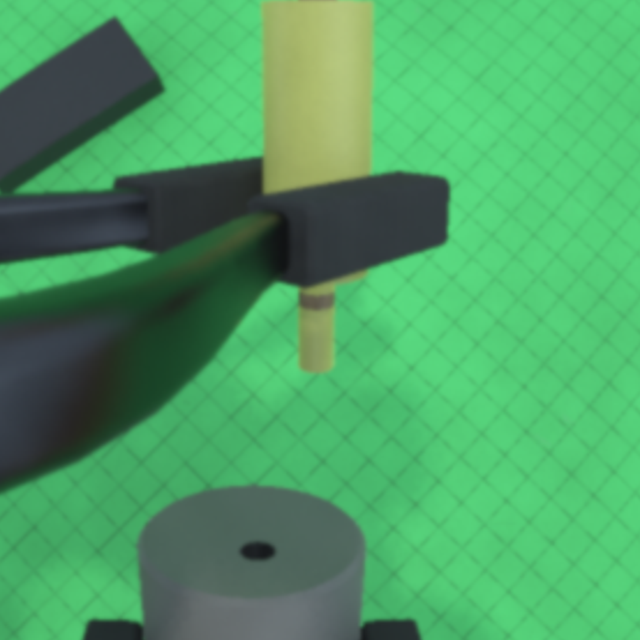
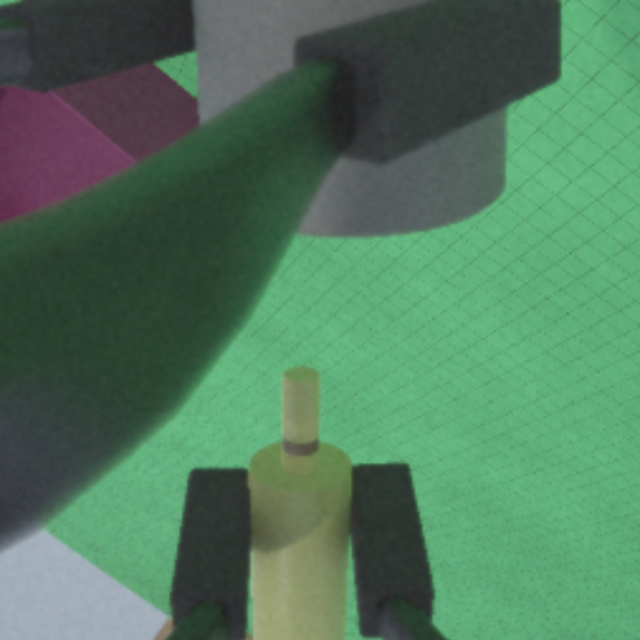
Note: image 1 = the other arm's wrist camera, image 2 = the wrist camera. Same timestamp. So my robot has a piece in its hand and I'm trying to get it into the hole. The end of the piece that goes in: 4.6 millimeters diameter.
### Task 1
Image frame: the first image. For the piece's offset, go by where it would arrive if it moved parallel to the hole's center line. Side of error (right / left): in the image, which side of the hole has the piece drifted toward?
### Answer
Right

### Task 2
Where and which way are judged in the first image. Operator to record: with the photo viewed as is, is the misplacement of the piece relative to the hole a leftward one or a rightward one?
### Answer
Rightward

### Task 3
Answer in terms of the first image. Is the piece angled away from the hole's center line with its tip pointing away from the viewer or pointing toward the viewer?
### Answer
away

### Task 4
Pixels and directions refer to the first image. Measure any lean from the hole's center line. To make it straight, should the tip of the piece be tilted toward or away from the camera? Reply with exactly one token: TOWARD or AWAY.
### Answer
TOWARD

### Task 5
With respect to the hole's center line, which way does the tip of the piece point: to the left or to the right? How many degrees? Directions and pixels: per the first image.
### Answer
0°

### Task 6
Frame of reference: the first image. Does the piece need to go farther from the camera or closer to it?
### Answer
Closer to the camera, by 4.2 mm.

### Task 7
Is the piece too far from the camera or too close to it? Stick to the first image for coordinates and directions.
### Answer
Too far from the camera, by 4.2 mm.
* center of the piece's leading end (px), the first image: (315, 366)
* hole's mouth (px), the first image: (257, 551)
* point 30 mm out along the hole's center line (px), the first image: (257, 343)
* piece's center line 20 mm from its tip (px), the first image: (317, 214)
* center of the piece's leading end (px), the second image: (301, 374)
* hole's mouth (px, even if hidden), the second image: (324, 195)
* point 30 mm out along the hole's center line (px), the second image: (327, 439)
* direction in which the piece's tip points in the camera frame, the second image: [-0.01, -0.98, -0.19]
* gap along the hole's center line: 25.5 mm
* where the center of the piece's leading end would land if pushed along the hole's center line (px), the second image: (295, 174)
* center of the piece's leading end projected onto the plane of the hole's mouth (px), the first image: (310, 535)
